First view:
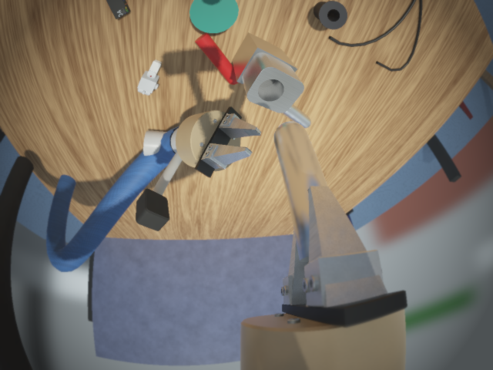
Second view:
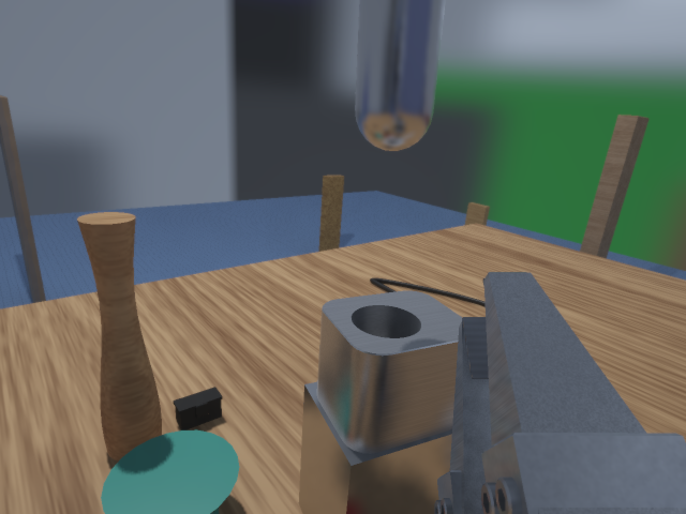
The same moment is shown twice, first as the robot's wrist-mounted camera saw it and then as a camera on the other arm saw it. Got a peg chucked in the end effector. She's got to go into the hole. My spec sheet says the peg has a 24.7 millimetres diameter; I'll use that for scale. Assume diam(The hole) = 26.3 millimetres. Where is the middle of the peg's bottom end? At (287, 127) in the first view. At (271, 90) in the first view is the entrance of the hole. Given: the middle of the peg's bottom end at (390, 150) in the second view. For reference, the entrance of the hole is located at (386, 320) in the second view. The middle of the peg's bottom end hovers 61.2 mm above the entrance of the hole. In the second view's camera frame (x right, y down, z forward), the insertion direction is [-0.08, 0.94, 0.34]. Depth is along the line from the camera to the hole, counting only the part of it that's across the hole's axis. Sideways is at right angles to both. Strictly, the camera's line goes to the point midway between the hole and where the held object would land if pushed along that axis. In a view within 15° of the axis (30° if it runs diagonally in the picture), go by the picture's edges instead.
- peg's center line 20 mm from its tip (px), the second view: (395, 83)
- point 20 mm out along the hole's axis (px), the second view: (392, 270)
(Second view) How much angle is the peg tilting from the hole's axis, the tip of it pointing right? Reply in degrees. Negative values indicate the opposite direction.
+2
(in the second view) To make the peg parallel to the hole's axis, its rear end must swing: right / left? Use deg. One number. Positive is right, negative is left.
+2
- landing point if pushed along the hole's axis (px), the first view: (269, 86)
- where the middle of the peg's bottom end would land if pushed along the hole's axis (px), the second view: (372, 317)
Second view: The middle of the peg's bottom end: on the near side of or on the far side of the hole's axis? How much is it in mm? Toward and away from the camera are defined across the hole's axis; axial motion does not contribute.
1 mm to the far side
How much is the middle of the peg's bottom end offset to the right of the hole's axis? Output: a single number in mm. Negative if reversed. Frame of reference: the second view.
-5
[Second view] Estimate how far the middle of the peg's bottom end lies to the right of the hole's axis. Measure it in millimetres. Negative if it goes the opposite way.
-5
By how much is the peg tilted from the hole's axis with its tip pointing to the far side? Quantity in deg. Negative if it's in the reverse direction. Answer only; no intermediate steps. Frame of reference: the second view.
+2
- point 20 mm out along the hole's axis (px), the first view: (276, 101)
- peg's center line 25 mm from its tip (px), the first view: (295, 152)
